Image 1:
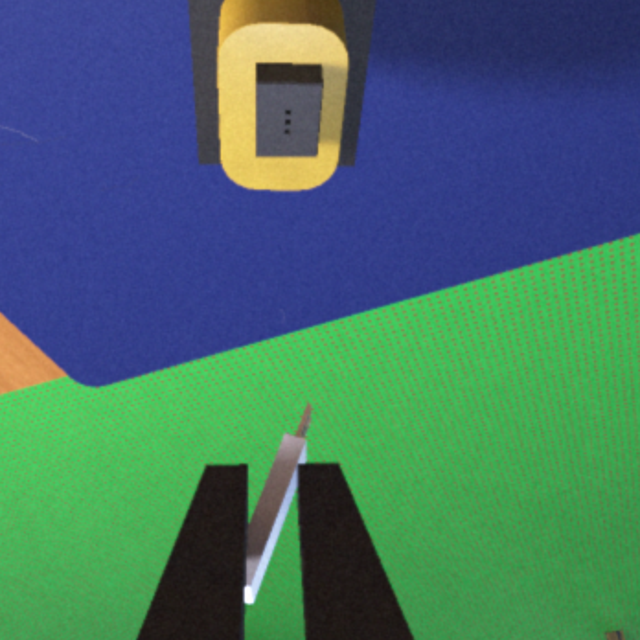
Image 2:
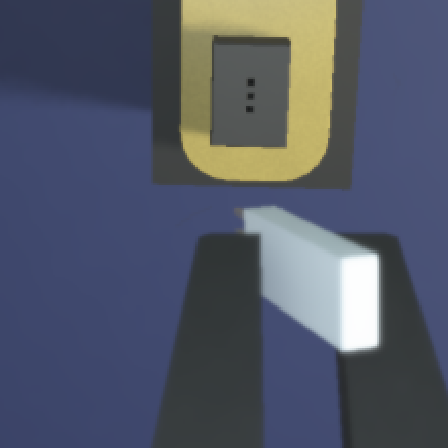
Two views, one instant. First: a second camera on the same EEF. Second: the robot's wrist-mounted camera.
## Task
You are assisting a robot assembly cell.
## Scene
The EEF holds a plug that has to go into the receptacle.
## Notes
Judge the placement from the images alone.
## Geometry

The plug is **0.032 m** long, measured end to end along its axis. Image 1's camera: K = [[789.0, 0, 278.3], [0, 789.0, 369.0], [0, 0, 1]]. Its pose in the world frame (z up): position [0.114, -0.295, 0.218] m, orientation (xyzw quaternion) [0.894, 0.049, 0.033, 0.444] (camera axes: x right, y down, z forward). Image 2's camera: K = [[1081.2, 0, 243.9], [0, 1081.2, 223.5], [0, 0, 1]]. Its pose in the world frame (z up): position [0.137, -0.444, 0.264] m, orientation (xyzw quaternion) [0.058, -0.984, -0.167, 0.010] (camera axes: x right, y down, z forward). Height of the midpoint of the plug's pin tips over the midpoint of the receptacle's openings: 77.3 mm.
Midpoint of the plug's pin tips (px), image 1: (309, 411)
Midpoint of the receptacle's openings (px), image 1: (288, 122)
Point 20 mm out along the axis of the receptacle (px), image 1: (290, 180)
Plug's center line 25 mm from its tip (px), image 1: (255, 551)
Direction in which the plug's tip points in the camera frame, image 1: [0.34, -0.81, 0.47]
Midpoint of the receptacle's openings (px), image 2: (250, 96)
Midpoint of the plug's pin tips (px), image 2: (238, 232)
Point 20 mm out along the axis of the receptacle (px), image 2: (250, 122)
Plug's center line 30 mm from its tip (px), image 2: (352, 299)
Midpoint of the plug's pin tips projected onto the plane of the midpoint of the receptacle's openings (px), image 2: (240, 91)
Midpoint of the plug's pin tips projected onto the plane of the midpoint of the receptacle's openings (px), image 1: (296, 125)
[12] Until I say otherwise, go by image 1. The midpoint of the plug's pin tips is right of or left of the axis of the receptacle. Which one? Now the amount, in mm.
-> Right, 1.7 mm
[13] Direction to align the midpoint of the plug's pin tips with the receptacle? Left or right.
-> Left
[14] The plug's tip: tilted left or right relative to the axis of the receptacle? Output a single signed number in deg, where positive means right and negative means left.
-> 21
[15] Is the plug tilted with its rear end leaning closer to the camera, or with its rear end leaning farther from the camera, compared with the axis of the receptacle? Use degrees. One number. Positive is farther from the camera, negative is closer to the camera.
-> 6
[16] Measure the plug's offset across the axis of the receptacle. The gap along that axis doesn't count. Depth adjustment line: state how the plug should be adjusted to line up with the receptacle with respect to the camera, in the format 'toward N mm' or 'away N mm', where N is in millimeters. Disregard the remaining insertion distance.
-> toward 1.0 mm
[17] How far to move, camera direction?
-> 1.0 mm toward the camera.
